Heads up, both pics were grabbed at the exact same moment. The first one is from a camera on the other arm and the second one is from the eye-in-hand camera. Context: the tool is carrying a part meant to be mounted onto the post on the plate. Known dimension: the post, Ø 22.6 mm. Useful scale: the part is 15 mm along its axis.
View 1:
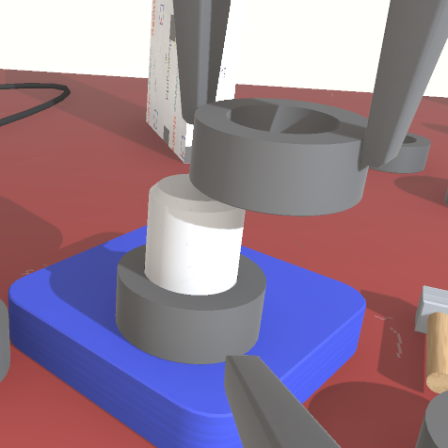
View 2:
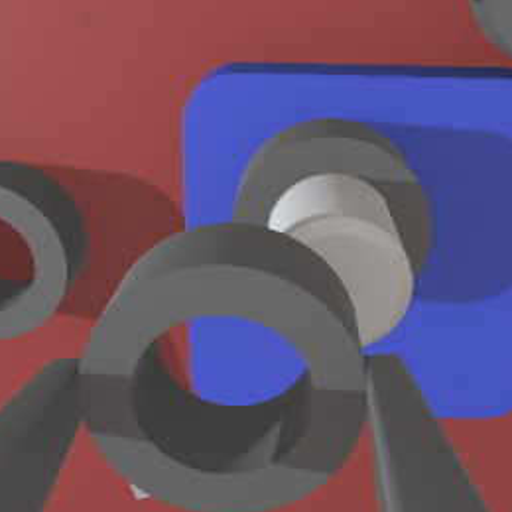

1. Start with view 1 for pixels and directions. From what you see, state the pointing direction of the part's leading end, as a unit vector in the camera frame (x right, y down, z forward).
[-0.01, 0.91, 0.41]
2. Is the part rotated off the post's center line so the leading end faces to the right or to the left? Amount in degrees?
left, 0.5°
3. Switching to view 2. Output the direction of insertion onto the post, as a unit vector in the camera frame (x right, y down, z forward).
[-0.01, -0.32, 0.95]
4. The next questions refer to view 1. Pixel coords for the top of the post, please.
x=197, y=186
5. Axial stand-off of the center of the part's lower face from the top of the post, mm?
4 mm
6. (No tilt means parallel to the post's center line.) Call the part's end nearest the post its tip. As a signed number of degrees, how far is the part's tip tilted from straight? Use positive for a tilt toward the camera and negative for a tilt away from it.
-1.7°
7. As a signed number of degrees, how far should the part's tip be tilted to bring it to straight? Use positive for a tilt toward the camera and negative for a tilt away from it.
+1.7°
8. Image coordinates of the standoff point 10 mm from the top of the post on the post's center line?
x=201, y=145
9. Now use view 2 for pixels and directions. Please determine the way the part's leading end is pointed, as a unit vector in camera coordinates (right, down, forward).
[0.02, -0.30, 0.95]
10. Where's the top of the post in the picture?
x=339, y=292
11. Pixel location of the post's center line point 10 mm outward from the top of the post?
x=344, y=327
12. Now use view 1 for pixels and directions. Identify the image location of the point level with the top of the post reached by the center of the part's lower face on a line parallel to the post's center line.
x=270, y=198
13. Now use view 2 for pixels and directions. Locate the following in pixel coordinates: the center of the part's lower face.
x=234, y=338
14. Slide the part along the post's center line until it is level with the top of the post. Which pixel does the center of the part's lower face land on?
x=235, y=325
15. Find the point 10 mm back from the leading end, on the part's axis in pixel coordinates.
x=226, y=377
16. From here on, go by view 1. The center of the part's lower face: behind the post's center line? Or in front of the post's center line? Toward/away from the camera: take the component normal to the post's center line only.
in front
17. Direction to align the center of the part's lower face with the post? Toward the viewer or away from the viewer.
away
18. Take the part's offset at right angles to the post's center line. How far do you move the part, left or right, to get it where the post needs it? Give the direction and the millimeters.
16 mm left
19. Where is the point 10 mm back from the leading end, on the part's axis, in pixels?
x=278, y=139
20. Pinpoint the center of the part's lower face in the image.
x=272, y=182
